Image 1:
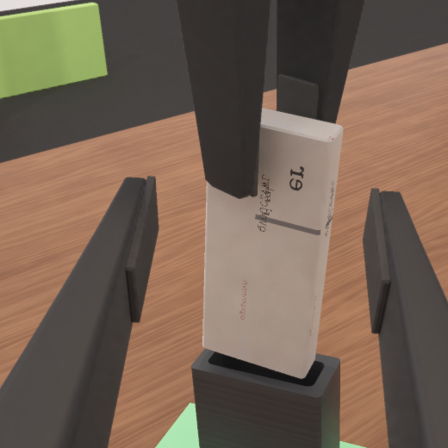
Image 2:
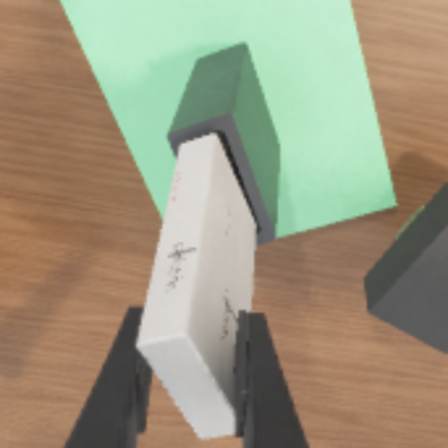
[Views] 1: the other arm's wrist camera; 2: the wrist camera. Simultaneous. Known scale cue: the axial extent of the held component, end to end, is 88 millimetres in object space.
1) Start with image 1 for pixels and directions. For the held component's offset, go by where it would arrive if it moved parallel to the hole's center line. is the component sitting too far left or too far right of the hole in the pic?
too far left
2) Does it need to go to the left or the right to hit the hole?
right
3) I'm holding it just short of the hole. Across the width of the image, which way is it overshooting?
To the left.
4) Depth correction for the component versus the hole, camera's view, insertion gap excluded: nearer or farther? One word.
nearer
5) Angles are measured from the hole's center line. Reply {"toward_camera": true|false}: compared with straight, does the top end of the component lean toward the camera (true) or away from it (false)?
{"toward_camera": true}
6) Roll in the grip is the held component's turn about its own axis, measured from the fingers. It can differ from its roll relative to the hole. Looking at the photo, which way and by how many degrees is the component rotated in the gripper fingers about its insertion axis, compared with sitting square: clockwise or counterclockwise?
counterclockwise, 25°
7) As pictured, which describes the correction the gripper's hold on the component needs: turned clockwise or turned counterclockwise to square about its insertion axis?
It needs to be turned clockwise.
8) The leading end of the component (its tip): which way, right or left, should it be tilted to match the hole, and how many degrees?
Right, 6°
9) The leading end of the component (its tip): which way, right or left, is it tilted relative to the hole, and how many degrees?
Left, 6°
